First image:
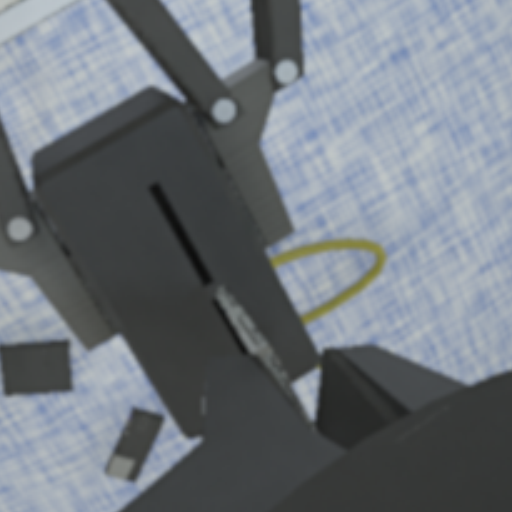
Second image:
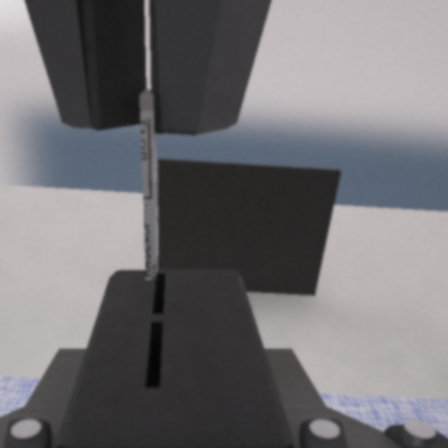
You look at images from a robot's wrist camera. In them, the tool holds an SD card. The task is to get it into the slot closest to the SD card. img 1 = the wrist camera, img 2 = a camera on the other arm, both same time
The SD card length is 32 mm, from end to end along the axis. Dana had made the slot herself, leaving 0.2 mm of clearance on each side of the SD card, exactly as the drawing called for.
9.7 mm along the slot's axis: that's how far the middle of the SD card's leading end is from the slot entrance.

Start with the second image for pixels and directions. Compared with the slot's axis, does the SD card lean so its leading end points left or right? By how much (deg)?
0 degrees
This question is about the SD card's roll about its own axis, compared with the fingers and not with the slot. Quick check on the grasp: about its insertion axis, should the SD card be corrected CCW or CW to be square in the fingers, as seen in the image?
CW
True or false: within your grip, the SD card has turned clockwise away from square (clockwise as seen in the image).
False
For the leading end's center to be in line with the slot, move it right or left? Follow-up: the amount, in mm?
Right, 1 mm
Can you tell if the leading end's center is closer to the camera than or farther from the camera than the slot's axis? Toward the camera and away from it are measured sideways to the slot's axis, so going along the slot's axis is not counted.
Closer
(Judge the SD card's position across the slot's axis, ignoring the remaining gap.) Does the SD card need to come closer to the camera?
No.
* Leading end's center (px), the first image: (247, 336)
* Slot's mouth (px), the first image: (242, 343)
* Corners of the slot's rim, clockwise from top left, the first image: (211, 300), (221, 294), (271, 383), (261, 389)
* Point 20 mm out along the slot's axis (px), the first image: (269, 383)
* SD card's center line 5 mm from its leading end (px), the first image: (254, 345)
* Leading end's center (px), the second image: (152, 260)
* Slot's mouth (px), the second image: (159, 291)
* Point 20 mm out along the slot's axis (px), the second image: (158, 204)
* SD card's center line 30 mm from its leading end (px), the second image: (148, 103)
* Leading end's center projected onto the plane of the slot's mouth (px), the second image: (153, 302)
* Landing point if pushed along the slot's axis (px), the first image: (235, 318)
